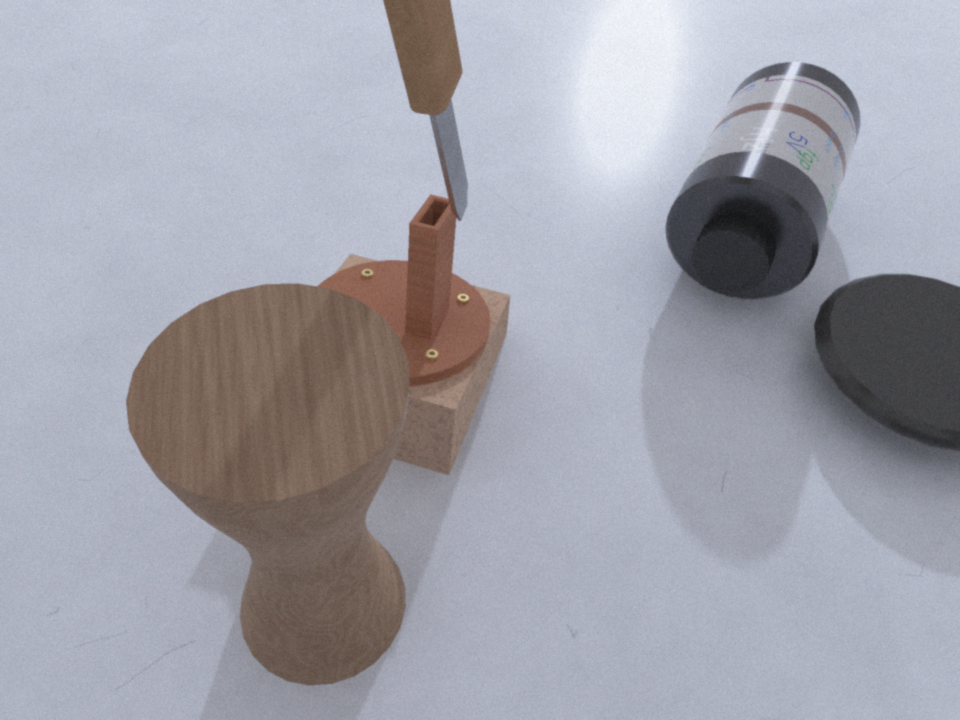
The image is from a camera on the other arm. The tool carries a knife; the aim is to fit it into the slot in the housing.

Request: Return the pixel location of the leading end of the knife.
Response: (463, 212)
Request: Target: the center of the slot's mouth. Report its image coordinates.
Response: (434, 211)
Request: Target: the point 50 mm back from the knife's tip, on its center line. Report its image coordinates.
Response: (436, 89)
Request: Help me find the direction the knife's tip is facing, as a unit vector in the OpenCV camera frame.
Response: [0.12, 0.51, 0.85]
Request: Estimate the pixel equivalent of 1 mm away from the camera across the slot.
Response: 1.7
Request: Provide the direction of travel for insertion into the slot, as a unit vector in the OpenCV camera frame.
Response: [-0.09, 0.75, 0.65]
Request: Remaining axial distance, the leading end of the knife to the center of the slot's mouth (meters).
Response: 0.0014 m
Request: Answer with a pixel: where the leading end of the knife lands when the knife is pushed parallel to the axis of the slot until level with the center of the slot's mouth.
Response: (462, 216)
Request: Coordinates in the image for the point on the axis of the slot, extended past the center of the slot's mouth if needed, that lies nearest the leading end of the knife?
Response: (434, 207)
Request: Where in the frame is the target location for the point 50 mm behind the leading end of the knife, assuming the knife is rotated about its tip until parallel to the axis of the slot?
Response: (476, 57)
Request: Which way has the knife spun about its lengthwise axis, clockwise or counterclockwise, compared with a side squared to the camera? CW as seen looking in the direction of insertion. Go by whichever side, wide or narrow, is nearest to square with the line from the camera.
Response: clockwise
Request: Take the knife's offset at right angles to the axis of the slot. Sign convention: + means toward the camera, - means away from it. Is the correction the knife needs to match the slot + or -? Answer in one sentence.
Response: The correction is -.
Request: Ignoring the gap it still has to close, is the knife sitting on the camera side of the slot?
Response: Yes
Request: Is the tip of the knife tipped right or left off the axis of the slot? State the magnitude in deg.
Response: right, 12°
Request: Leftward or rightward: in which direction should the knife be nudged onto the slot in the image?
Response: Leftward
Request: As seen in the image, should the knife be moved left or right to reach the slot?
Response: Left
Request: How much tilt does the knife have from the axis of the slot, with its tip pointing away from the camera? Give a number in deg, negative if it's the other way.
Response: 19
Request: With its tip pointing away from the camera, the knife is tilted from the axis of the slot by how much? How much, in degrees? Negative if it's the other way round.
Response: 19
